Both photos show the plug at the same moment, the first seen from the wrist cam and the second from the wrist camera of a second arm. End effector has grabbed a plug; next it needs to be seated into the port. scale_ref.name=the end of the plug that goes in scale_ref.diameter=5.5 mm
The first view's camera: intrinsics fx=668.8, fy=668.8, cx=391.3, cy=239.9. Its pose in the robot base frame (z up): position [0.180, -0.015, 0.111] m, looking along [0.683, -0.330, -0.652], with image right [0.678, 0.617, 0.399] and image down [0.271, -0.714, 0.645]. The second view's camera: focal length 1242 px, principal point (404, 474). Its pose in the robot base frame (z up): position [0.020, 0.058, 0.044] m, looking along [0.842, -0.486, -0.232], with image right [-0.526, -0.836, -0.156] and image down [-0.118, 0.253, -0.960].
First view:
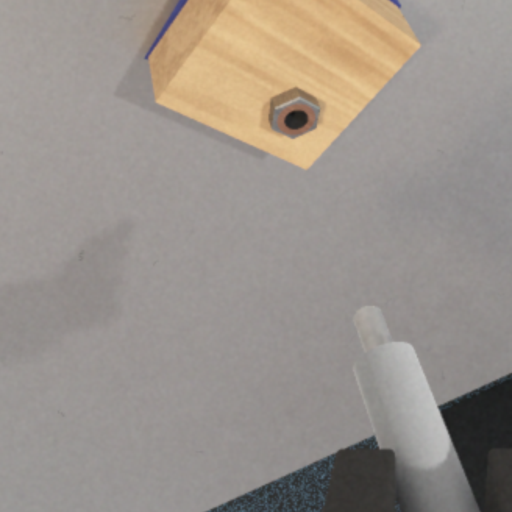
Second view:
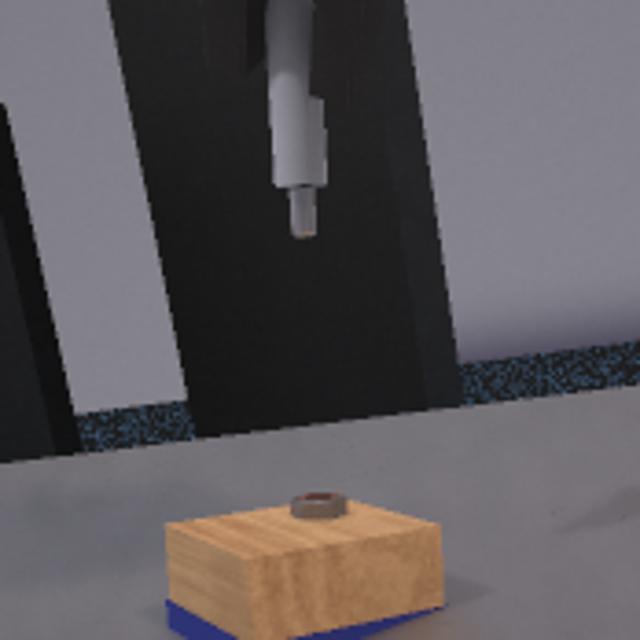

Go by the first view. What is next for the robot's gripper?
It's lined up and straight, so guide it straight in.
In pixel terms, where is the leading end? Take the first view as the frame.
(365, 311)
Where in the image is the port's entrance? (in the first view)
(296, 119)
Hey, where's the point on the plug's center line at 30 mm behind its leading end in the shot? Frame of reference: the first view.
(420, 458)
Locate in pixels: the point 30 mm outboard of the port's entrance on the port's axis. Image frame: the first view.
(328, 206)
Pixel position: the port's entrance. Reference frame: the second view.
(318, 496)
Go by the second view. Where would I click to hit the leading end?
(304, 236)
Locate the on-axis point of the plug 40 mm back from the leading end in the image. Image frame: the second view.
(292, 46)
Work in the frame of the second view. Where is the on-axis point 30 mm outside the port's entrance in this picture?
(311, 364)
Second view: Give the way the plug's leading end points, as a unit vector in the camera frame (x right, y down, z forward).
[0.05, 0.99, 0.17]
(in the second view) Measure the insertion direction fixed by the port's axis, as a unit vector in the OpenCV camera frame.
[0.04, 0.99, 0.17]
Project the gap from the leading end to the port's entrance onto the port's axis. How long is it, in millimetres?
58 mm
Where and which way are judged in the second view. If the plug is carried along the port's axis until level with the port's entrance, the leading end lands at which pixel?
(319, 496)
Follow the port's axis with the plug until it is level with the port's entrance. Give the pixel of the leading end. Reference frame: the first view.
(296, 120)
